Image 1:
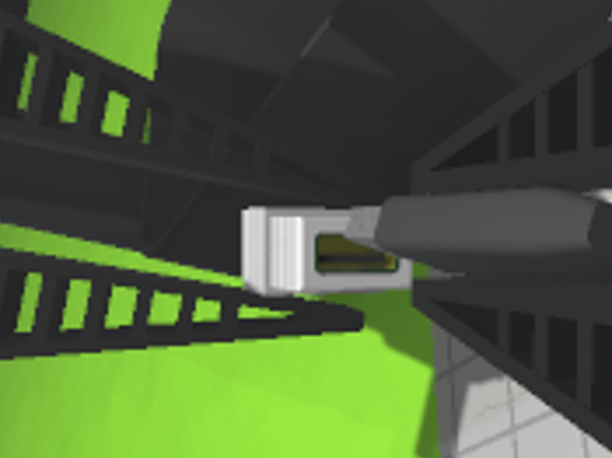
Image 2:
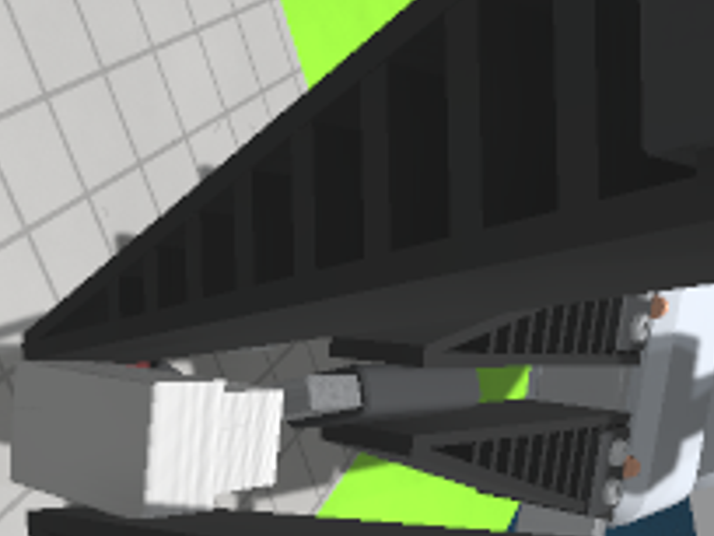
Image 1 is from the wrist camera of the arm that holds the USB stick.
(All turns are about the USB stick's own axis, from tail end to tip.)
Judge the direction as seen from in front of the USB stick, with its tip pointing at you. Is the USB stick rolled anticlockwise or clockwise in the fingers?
anticlockwise
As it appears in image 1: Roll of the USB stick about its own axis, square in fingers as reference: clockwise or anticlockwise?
clockwise
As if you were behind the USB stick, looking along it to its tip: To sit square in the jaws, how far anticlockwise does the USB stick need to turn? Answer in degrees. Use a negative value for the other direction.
18
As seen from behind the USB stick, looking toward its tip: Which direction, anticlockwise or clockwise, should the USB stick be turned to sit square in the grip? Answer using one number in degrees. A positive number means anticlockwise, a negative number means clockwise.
18
